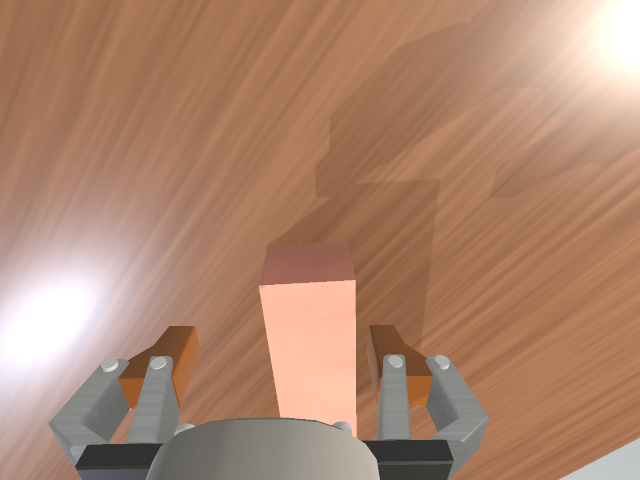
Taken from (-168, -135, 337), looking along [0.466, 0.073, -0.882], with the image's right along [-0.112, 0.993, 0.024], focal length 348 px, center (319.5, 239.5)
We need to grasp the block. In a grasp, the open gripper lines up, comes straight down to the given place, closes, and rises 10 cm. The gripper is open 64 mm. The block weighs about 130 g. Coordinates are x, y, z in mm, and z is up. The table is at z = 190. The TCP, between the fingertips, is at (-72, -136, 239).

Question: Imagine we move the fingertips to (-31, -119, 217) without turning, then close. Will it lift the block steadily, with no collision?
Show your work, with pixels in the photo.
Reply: Open fingertips: (250, 372) and (380, 371)
Their height above the table: 27 mm
Way in: clear.
The fingers overlap it by 5 mm from their tips.
Width at the pads: 39 mm
Once gripped, the pads press on it head-on.
Weight: about 130 g
Center of mass: (315, 356), 1 mm horizontally from the middle of where it's gripped
The pads can hold that.
Answer: Yes.
